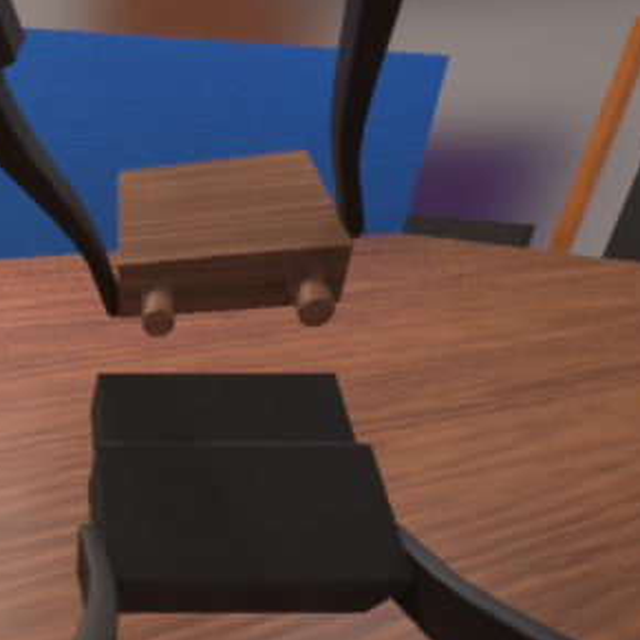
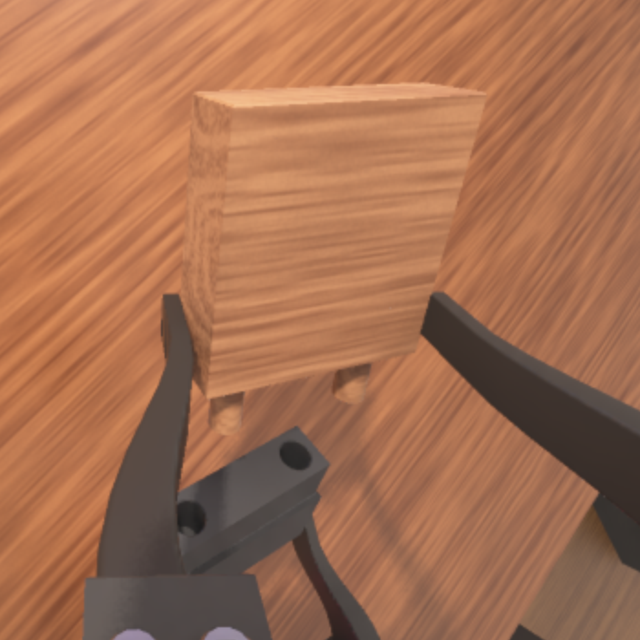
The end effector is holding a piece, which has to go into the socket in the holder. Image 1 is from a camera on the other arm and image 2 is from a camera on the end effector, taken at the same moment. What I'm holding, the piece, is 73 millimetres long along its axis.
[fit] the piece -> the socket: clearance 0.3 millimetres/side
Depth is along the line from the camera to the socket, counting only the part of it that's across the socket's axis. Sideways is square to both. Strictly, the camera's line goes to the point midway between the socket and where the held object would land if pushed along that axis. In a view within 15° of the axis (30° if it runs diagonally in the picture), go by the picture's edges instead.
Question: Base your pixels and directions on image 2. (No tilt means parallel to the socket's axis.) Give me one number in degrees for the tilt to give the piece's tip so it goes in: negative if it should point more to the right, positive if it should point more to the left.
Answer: +8.0°
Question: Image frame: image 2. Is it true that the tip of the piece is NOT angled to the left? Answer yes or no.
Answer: yes
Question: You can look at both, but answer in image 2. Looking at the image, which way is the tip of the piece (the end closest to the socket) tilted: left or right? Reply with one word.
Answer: right
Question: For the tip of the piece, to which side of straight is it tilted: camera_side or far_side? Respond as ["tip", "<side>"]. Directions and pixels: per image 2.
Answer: ["tip", "camera_side"]
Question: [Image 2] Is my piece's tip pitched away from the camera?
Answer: No.
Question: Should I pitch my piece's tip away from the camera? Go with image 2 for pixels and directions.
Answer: Yes.
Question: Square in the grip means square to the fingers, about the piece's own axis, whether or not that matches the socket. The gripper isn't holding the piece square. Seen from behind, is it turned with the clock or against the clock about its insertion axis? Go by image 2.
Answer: It's turned against the clock.
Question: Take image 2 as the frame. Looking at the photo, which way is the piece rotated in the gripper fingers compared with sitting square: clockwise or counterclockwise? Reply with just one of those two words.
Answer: counterclockwise
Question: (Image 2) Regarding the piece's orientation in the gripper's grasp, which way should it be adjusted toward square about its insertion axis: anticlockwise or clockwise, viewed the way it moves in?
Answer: Clockwise
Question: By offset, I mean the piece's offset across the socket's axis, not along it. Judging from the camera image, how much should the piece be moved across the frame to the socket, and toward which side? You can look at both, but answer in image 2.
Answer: 3 mm toward the left
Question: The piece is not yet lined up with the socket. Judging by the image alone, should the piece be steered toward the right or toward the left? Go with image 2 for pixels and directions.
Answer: Toward the left
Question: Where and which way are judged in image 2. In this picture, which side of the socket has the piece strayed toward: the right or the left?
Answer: It has strayed toward the right.
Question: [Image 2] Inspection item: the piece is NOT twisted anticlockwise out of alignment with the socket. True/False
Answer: True
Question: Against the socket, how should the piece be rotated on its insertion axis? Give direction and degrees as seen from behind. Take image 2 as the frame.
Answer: Anticlockwise 10.4°
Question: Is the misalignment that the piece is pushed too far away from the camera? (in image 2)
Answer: Yes
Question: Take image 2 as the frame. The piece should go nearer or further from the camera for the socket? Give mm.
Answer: Nearer, 10 mm.
